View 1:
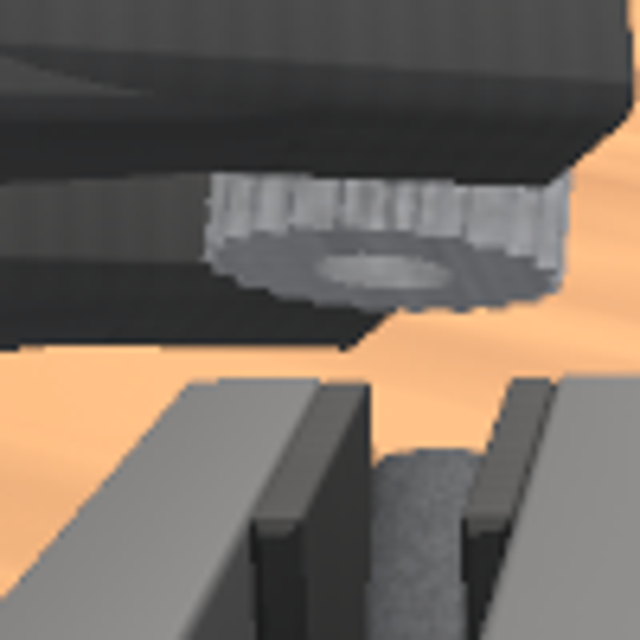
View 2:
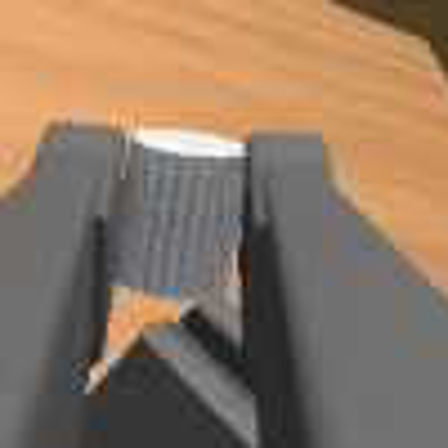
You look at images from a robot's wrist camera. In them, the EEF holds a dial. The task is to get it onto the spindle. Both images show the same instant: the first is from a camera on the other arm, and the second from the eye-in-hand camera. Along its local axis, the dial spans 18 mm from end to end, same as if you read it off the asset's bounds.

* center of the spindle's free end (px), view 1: [445, 465]
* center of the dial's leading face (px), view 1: [384, 272]
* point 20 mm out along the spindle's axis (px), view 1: [465, 12]
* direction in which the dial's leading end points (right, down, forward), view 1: [-0.04, 0.95, -0.32]
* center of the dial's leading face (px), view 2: [170, 281]
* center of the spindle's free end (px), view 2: [162, 328]
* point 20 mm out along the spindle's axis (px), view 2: [170, 181]
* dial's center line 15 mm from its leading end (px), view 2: [186, 168]
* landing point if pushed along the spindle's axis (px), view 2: [167, 336]
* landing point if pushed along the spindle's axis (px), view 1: [375, 453]

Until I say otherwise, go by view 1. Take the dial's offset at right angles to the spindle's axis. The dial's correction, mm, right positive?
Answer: 2.8 mm

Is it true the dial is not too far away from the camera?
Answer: Yes

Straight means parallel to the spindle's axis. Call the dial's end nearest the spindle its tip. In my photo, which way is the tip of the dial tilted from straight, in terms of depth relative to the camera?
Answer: Away from the camera

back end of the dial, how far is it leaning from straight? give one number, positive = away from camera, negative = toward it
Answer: -4°

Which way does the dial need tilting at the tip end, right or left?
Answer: Right

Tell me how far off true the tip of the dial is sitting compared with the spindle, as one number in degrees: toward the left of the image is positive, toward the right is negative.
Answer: 2°

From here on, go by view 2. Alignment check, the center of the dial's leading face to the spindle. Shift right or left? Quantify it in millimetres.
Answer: left, 0.6 mm
